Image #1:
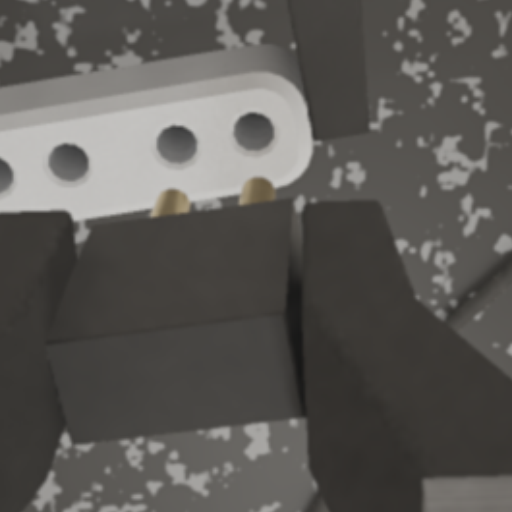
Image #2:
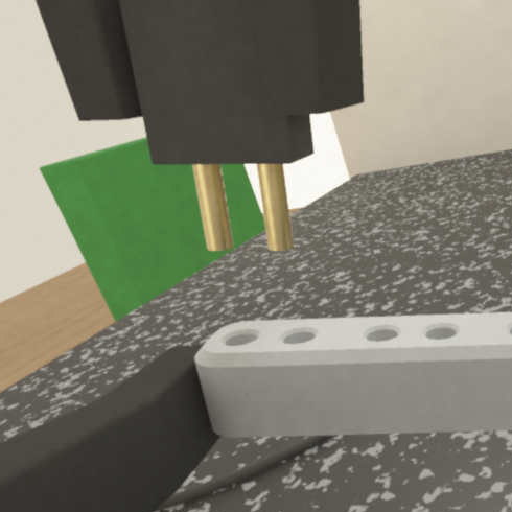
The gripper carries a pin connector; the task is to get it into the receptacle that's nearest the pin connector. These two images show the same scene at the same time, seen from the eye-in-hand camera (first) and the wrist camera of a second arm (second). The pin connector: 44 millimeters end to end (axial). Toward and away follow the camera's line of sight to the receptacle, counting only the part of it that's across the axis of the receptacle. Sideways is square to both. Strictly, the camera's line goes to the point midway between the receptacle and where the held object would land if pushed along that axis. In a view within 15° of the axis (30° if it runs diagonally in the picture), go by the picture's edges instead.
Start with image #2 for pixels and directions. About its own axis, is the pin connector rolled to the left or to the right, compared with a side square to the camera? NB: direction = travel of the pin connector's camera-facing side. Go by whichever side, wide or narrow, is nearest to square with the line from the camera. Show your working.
Across its tip, its midline runs from [209, 247] to [292, 247]
Square to the camera, that would run from [205, 252] to [294, 242]
So it's rolled about 24° to the left
Answer: Left

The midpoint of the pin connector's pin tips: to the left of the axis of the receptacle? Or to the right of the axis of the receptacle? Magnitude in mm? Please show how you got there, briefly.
Tip at [250, 247], receptacle at [269, 336]
Gap along the axis ≈ 18.4 mm
Pushed straight in, it lands at [268, 332]
Its miss has a component of 0.7 px to the left
Scale that way ≈ 5.19 px/mm
Offset = 0.7 / 5.19 = 0.1 mm
Answer: Left, 0.1 mm

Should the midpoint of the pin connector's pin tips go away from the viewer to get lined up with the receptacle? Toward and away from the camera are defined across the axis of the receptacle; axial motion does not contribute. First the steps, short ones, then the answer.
Image #2: tip at [250, 247], receptacle at [269, 336]
Image #1: tip at [215, 198], receptacle at [215, 139]
Let g be the gap along the axis, d the offset away from image #2's camera, and s the offset to the right in image #2
s ≈ -0.1 mm
In image #2 it looks 17.8 mm out along the axis: 0.92 g + 0.4 d = 17.8
In image #1 it looks 1.7 mm across the axis (right is positive): 0.72 d - 0.69 s = 1.7
Solving: g = 18.4 mm, d = 2.3 mm
Answer: No

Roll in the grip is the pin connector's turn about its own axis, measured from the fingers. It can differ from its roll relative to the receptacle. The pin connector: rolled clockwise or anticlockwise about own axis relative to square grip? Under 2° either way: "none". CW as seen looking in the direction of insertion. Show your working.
Across its tip, its midline runs from [209, 247] to [292, 247]
Square in the fingers, that would run from [212, 246] to [290, 248]
So it's rolled about 7° anticlockwise
Answer: Anticlockwise

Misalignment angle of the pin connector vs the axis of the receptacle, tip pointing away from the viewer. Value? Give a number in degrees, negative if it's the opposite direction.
-1

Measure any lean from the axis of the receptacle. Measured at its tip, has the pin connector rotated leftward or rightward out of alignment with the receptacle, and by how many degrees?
Leftward, 3°

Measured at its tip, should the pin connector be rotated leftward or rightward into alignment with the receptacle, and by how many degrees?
Rightward, 3°

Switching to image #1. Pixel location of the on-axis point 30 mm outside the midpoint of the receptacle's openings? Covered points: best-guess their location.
[198, 220]

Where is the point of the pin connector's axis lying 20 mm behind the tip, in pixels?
[200, 269]

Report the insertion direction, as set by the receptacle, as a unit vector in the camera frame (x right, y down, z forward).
[0.00, -0.34, 0.94]

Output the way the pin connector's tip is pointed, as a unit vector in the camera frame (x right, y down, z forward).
[0.02, -0.38, 0.93]

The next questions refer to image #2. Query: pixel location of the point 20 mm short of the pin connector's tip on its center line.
[234, 142]

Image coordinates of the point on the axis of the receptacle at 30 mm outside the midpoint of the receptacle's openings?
[240, 190]

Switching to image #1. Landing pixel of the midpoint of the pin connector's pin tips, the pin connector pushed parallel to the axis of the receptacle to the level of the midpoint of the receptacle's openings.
[224, 150]

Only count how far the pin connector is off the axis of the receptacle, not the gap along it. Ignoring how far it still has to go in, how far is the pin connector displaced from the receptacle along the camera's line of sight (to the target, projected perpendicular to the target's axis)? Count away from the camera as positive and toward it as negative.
+1.5 mm

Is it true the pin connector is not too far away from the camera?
No
